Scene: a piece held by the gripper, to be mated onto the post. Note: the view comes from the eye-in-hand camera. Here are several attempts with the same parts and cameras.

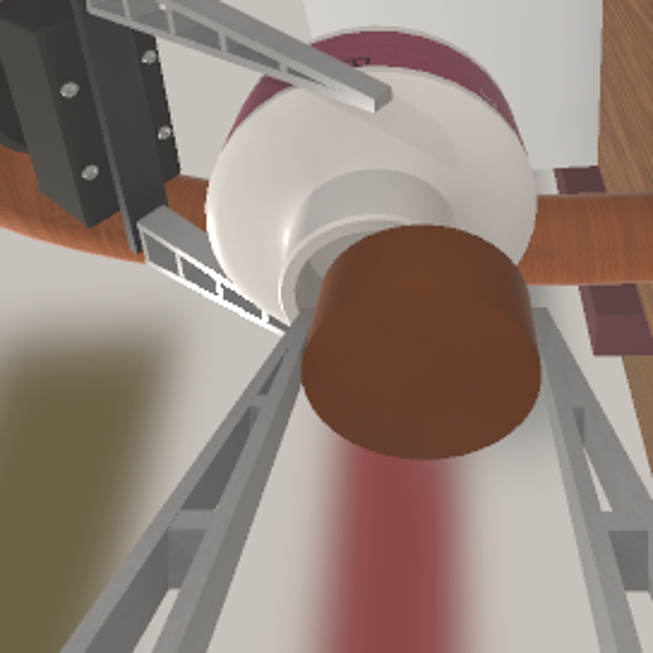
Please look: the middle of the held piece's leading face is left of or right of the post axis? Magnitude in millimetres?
12.1 mm right
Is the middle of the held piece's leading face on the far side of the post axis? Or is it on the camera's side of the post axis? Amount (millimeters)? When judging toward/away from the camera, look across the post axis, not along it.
0.3 mm to the camera's side
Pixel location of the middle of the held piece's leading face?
(424, 308)

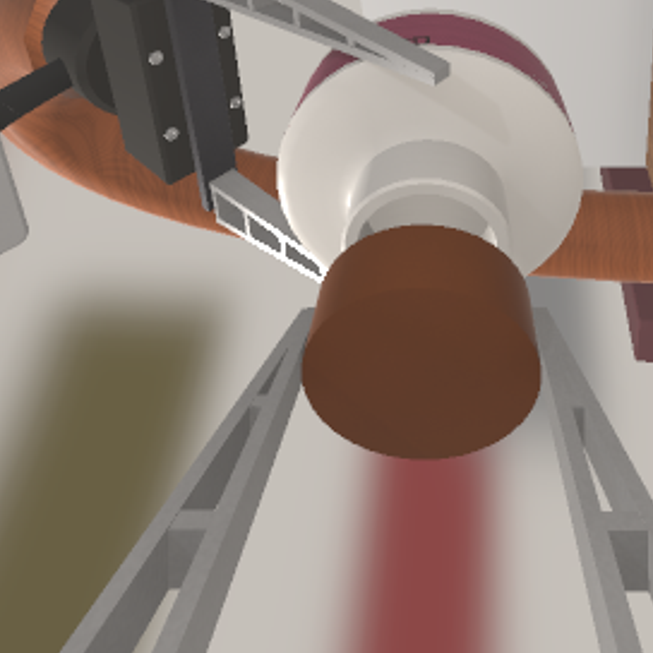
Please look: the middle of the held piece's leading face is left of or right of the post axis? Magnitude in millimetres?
0.0 mm
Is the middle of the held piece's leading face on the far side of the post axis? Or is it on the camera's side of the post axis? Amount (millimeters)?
0.0 mm
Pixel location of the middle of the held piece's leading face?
(424, 308)

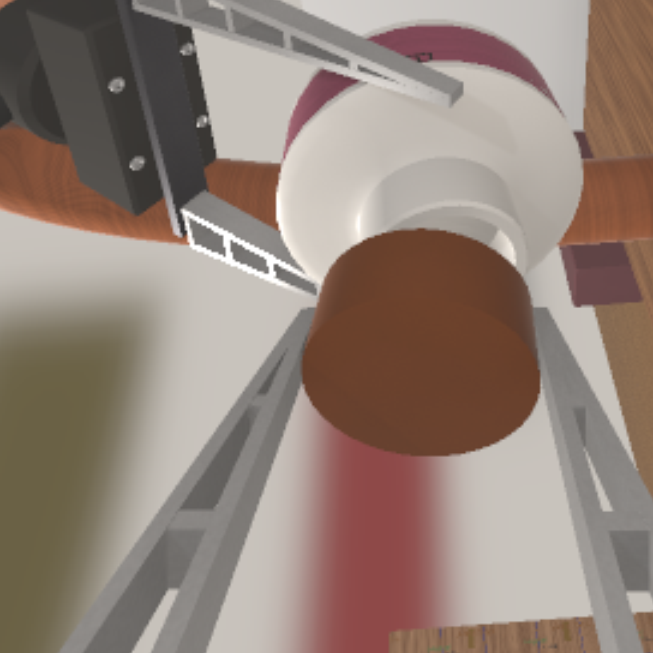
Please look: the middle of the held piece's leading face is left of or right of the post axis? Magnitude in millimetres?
6.3 mm left
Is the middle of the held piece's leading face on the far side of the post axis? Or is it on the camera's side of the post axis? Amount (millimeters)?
5.6 mm to the camera's side
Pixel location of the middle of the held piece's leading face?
(425, 308)

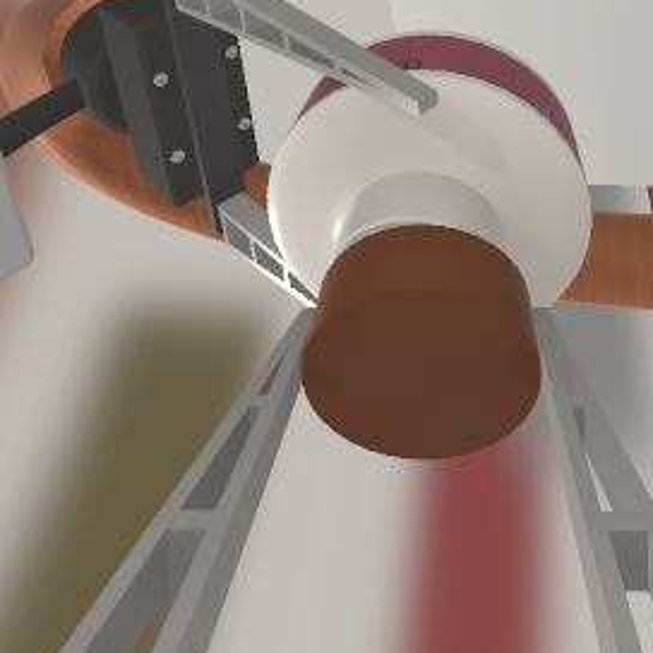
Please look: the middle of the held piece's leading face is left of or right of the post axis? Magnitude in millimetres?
2.5 mm right
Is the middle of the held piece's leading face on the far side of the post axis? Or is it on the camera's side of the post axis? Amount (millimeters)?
1.8 mm to the camera's side
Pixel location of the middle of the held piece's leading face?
(424, 308)

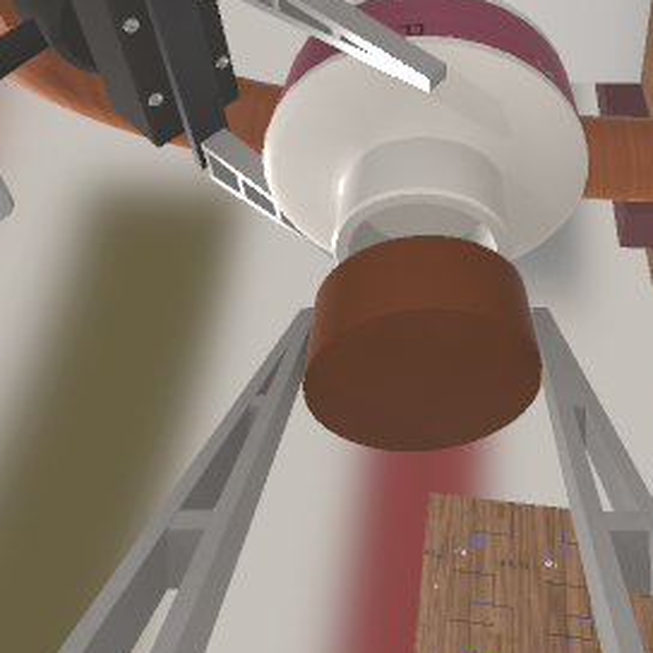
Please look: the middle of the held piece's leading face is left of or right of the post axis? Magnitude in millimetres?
0.4 mm right
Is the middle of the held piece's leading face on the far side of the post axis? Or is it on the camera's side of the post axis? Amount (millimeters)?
3.4 mm to the far side
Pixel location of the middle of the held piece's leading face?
(421, 308)

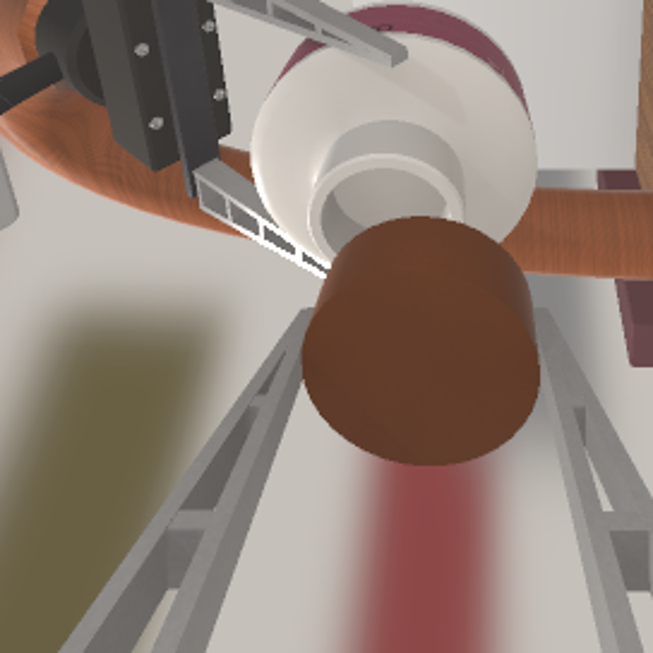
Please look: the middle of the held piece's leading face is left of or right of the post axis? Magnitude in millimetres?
12.1 mm right
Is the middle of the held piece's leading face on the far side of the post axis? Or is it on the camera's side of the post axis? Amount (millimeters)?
2.0 mm to the camera's side
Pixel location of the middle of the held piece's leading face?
(426, 307)

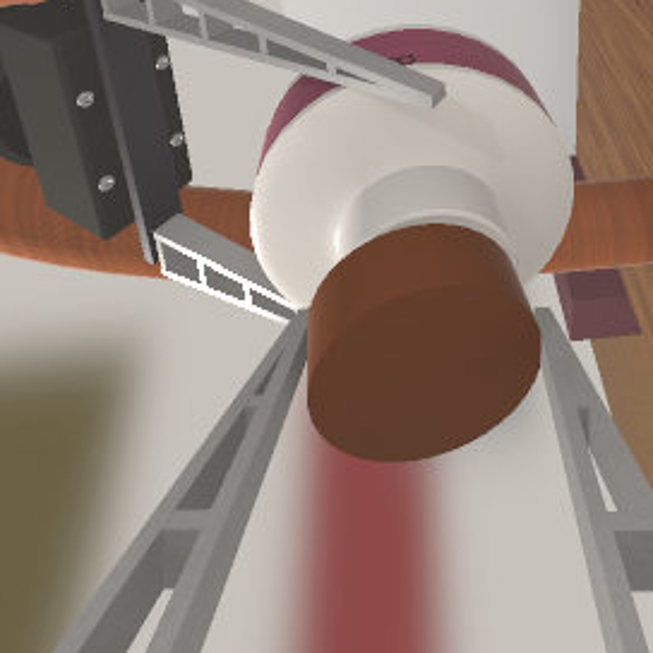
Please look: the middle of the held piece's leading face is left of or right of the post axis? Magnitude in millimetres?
4.1 mm left
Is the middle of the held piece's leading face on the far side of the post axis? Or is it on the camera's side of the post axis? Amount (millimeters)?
0.9 mm to the camera's side
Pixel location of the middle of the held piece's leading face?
(416, 308)

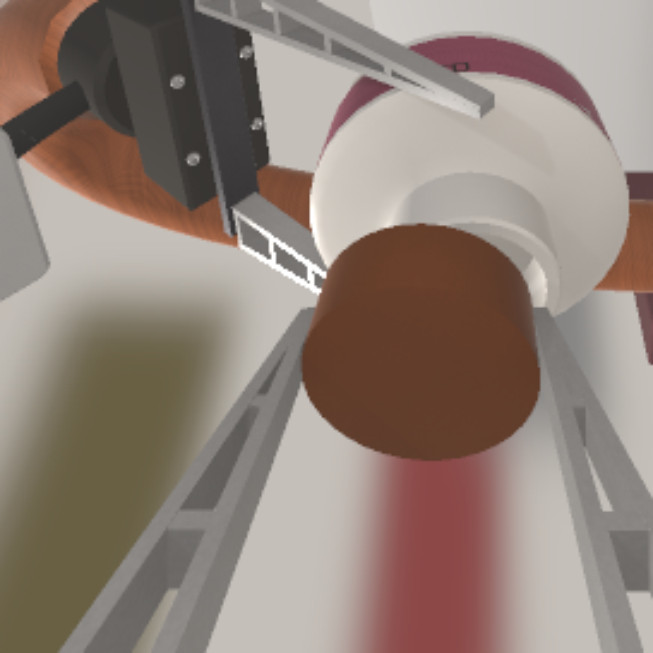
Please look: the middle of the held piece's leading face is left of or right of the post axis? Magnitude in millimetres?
11.1 mm left
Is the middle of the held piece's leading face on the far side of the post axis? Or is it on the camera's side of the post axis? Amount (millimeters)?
3.8 mm to the camera's side
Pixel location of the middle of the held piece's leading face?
(425, 308)
